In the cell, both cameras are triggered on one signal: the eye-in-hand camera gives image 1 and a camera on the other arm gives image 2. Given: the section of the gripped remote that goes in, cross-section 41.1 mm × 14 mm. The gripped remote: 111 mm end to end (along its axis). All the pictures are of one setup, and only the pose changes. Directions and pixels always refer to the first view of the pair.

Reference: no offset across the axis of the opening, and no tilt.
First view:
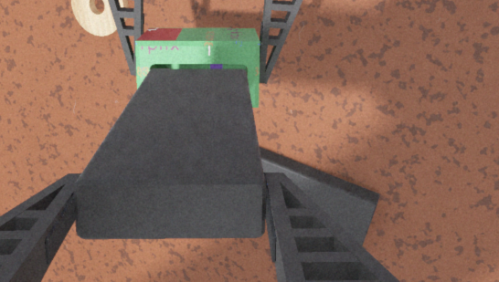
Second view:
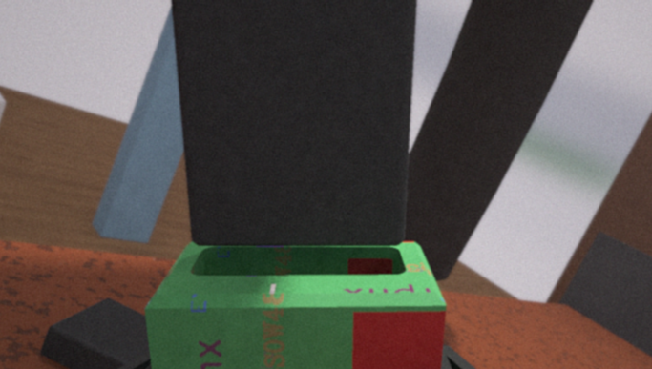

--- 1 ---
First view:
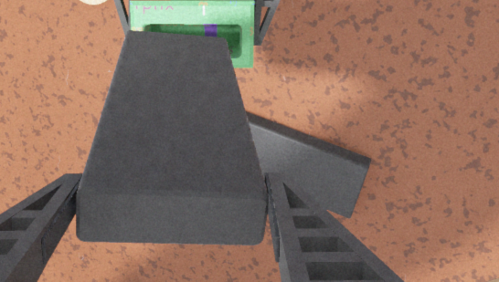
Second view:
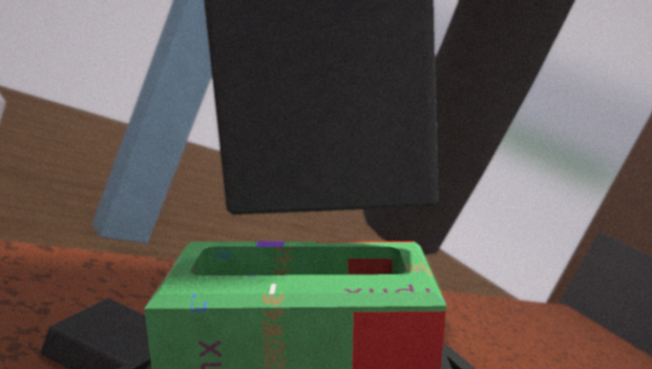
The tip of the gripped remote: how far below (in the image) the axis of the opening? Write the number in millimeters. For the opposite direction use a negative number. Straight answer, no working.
1.0
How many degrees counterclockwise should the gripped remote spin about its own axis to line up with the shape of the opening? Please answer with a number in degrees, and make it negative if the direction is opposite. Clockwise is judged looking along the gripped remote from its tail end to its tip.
6
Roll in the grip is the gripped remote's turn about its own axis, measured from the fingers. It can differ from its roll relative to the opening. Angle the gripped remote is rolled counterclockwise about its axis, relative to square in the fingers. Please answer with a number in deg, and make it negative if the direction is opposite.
-6
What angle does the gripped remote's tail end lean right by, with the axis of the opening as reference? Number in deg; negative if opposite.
4
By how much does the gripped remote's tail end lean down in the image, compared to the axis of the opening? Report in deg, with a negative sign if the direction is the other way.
7
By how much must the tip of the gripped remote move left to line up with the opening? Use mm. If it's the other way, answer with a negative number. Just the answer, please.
-6.8
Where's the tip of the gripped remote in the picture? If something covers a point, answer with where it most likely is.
(176, 49)
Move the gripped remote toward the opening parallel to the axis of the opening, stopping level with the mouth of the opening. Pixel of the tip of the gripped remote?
(178, 43)
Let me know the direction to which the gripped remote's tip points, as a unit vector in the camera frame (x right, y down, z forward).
[-0.11, -0.36, 0.93]

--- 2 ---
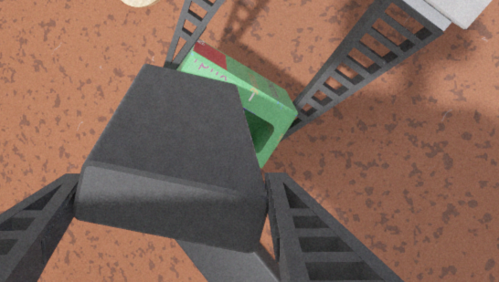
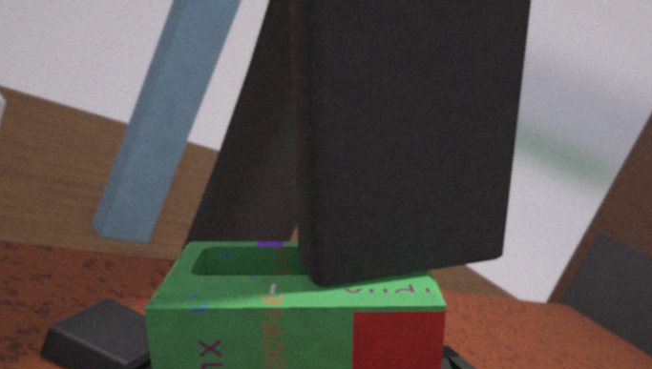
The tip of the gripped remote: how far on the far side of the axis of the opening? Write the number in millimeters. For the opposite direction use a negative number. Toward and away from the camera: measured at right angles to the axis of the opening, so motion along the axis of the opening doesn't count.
-11.9
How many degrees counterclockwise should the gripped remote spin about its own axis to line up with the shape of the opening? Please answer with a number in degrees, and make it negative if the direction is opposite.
-17
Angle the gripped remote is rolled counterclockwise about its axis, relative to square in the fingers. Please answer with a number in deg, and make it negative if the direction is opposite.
-14
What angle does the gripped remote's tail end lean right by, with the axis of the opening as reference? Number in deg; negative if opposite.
1
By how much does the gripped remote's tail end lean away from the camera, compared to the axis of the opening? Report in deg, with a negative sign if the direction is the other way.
-1
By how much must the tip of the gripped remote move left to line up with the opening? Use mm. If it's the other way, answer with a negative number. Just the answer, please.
-17.2
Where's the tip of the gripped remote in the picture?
(187, 89)
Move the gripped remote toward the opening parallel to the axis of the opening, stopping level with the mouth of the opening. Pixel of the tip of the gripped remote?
(187, 88)
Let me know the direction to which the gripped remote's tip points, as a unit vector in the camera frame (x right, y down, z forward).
[-0.07, -0.18, 0.98]

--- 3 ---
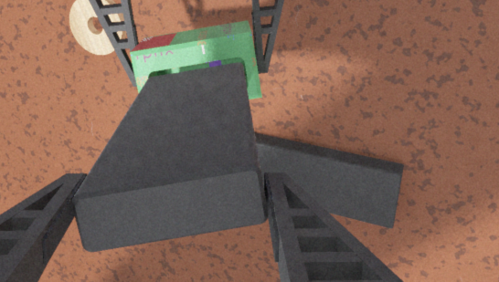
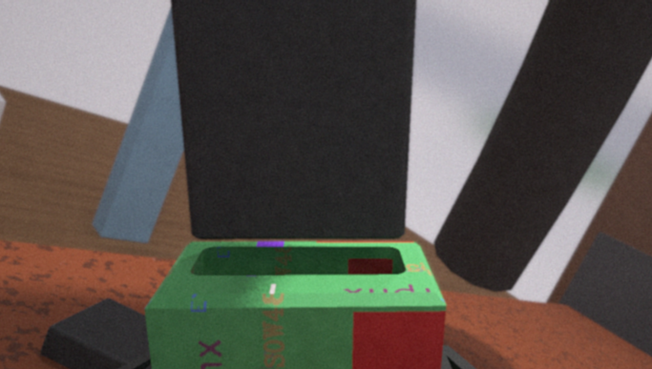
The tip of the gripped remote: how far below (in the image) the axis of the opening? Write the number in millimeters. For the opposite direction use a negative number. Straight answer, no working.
0.0
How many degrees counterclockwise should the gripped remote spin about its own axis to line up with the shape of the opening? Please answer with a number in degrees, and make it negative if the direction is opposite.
0
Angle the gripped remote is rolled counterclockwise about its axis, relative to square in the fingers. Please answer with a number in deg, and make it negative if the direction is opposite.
10
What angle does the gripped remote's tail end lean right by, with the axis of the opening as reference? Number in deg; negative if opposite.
0
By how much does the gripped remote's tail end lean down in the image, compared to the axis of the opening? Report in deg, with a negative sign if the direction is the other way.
0
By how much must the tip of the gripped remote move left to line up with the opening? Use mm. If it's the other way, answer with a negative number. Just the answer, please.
-0.1
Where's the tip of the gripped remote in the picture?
(197, 85)
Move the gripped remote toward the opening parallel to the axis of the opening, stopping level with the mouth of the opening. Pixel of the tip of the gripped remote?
(198, 81)
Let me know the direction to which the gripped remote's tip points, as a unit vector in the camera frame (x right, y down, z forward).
[-0.03, -0.20, 0.98]

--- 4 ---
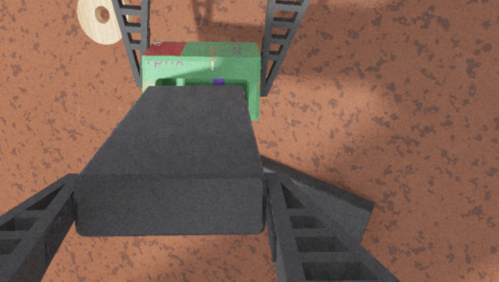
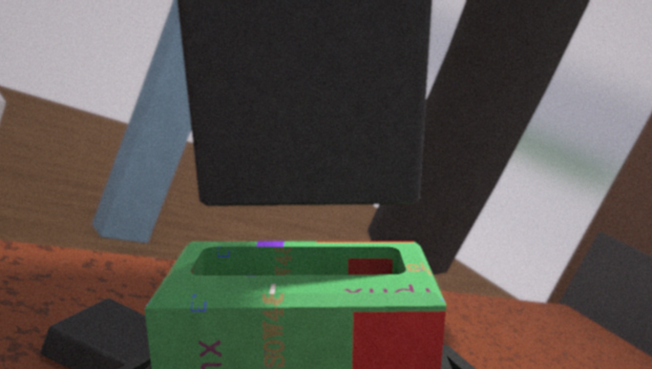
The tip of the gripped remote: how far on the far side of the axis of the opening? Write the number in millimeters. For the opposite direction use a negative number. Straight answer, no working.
-0.7
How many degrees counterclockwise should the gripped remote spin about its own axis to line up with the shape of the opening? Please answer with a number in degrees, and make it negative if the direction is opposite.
-1
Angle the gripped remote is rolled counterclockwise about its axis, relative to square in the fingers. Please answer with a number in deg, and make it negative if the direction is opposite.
0
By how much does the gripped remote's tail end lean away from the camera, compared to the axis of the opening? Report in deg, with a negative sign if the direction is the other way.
-4
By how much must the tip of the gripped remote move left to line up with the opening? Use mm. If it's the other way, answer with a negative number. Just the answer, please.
-2.5
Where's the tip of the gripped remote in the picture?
(195, 101)
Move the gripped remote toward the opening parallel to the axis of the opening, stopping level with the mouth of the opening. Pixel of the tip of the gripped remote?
(196, 92)
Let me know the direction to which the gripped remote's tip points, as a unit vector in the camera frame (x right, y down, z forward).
[-0.04, -0.13, 0.99]
